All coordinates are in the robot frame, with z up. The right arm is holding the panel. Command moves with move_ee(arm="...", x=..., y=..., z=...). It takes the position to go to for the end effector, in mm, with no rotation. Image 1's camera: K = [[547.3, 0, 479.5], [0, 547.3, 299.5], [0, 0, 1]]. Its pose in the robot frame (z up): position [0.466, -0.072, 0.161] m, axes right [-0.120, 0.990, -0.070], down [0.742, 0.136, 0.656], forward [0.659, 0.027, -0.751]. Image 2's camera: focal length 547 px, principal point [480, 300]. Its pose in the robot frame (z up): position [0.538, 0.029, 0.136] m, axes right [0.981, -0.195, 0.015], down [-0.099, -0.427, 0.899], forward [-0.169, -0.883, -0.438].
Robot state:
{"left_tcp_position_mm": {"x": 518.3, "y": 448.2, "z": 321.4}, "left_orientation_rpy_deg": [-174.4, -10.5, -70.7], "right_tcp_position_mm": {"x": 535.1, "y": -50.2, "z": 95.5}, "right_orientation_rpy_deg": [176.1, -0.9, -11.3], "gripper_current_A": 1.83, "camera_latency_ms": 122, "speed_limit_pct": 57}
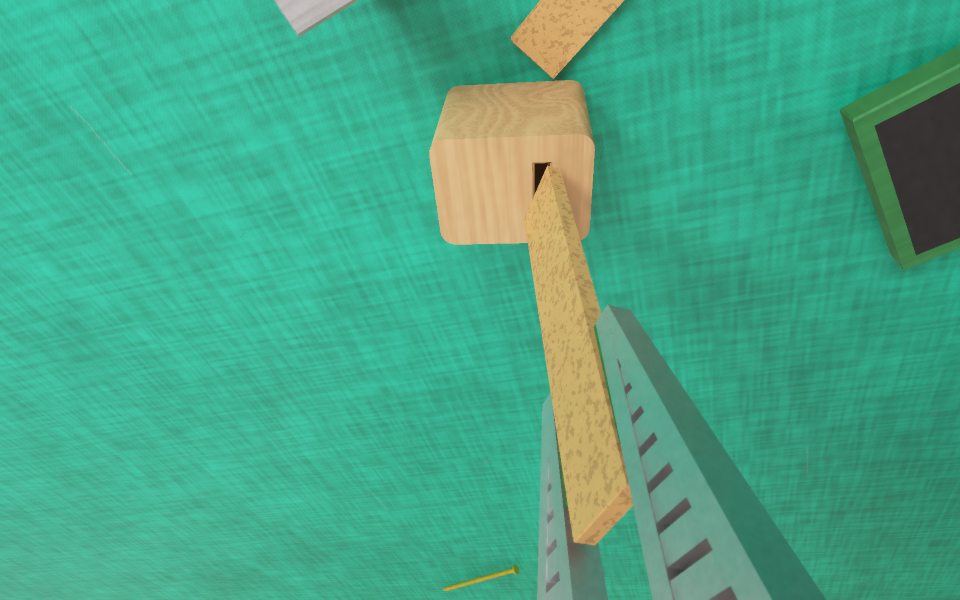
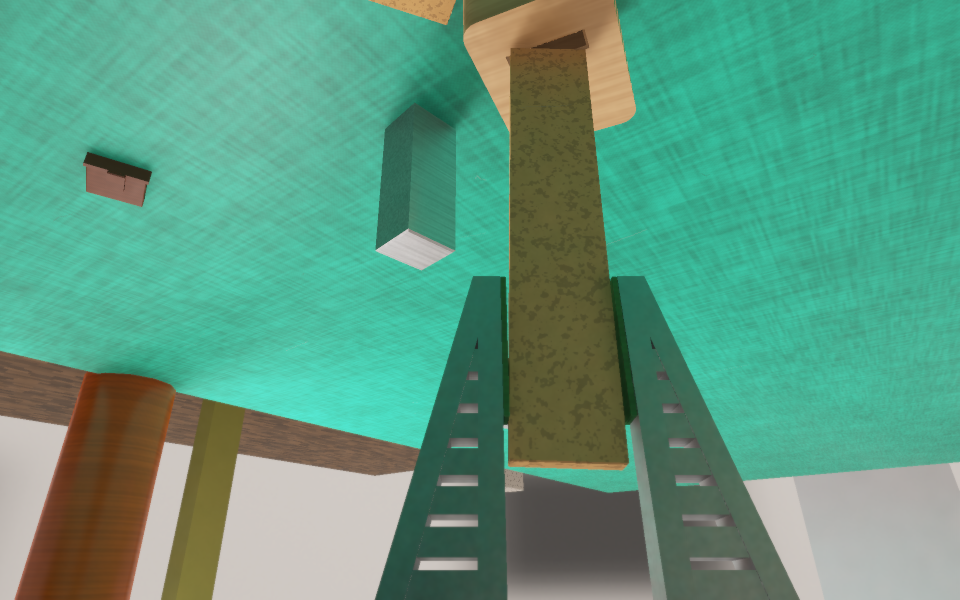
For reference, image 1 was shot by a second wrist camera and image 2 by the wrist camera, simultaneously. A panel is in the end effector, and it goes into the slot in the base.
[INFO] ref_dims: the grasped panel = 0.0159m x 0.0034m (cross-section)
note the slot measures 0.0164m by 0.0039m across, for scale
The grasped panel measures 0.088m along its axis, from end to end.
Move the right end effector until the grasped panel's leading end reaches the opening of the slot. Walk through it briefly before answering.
Now at {"x": 535.1, "y": -50.2, "z": 95.5}
Move by {"x": 0.1, "y": 0.2, "z": -0.6}
x: 535.1 + 0.1 = 535.2
y: -50.2 + 0.2 = -50.0
z: 95.5 - 0.6 = 94.9
Final answer: move_ee(arm="right", x=535.2, y=-50.0, z=94.9)
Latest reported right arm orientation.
[176.1, -0.9, -11.3]
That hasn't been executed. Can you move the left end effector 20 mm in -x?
move_ee(arm="left", x=498.3, y=448.2, z=321.4)
